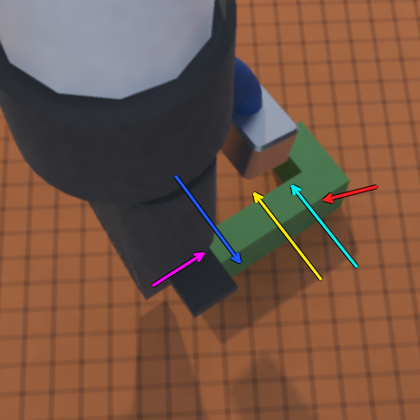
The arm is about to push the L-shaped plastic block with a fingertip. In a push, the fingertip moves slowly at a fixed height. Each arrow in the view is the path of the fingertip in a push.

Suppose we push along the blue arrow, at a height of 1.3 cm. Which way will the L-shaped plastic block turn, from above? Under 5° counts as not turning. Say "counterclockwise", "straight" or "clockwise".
counterclockwise
